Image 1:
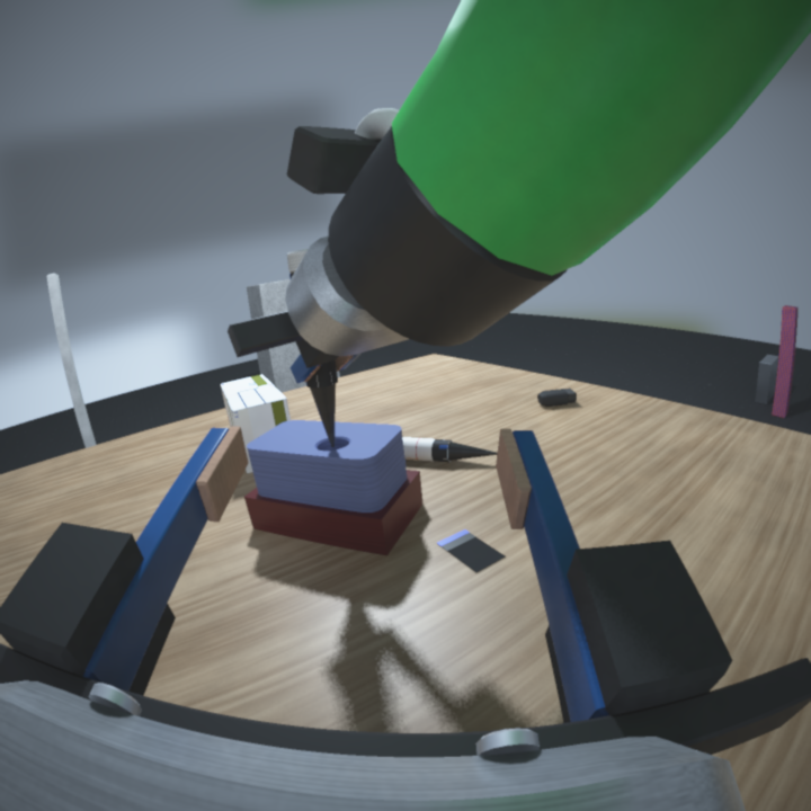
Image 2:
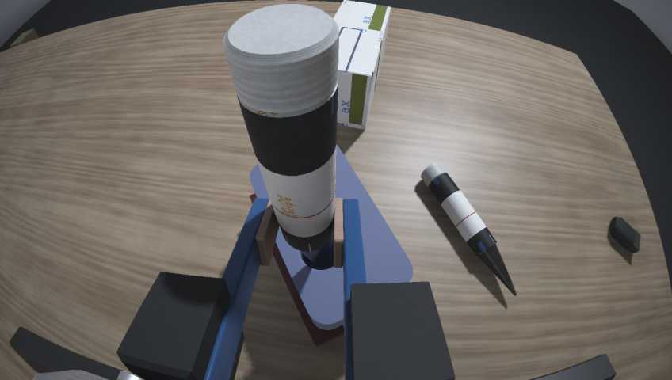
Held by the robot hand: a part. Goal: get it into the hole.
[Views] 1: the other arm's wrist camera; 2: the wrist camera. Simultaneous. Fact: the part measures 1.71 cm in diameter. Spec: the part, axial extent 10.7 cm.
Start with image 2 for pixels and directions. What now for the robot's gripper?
Shift the part 3.8 mm right and 4.9 mm to the far side. Then slide it straight in.
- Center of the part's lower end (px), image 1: (333, 447)
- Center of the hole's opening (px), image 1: (332, 443)
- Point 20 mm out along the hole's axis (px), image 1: (327, 410)
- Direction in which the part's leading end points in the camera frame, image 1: [0.11, 0.95, 0.31]
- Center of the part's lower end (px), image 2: (313, 260)
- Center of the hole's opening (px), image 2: (320, 249)
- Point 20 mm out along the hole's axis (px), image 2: (319, 231)
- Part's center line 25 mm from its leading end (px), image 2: (309, 239)
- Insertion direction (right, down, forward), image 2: [-0.01, 0.53, 0.85]
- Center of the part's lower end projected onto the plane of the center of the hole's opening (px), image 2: (313, 260)
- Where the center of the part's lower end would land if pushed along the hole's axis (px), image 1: (333, 447)

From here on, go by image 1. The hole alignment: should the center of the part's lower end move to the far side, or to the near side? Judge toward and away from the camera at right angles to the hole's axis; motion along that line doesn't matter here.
Far side

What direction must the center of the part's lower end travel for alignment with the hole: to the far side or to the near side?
Far side
